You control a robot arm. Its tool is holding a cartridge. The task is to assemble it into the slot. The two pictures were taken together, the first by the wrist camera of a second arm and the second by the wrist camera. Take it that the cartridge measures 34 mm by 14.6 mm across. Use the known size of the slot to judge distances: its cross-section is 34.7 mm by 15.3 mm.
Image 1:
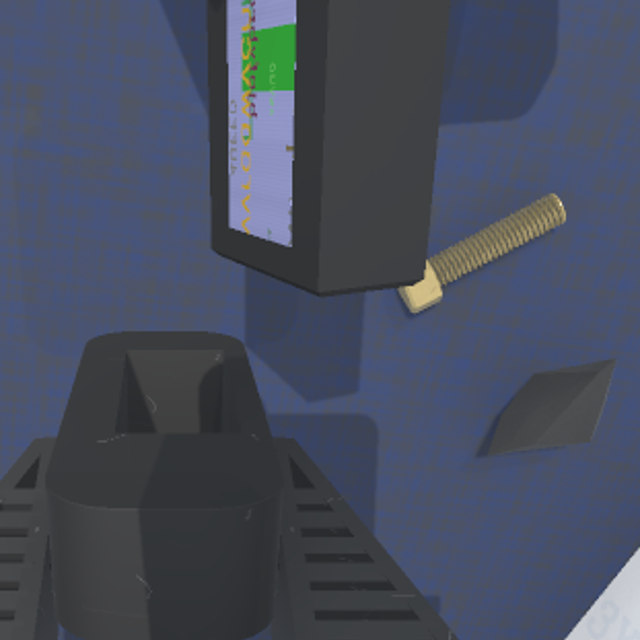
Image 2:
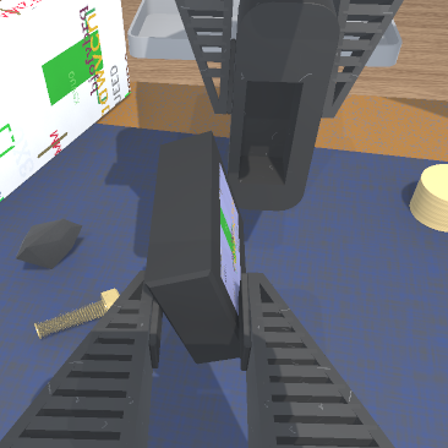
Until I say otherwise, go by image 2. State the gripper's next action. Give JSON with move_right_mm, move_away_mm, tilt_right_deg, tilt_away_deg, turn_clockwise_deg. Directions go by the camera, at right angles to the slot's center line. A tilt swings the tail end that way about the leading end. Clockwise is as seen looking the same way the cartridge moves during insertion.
{"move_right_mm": 18.2, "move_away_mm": -5.9, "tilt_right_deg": -3, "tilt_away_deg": 0, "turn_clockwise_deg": 19}

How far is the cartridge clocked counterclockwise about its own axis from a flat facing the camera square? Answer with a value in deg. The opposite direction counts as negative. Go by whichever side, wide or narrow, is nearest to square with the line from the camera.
+18

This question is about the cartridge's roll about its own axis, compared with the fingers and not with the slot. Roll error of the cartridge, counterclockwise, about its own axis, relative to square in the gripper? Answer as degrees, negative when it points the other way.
+19
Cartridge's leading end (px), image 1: x=305, y=268
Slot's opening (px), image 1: x=176, y=385
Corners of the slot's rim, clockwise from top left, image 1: x=126, y=350, x=223, y=350, x=242, y=433, x=114, y=433
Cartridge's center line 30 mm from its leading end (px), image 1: x=313, y=19
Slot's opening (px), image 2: x=267, y=137
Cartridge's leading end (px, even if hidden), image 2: x=204, y=184
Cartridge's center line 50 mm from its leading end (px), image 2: x=202, y=323
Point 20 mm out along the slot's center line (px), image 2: x=269, y=179
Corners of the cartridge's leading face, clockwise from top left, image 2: x=164, y=144, x=209, y=132, x=239, y=218, x=201, y=227
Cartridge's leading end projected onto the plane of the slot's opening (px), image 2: x=207, y=154
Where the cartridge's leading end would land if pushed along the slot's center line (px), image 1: x=298, y=370

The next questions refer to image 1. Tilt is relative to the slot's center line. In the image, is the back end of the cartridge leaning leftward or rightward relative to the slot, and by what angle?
Leftward, 3°

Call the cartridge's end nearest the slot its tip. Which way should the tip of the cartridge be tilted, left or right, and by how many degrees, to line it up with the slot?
Left, 3 degrees
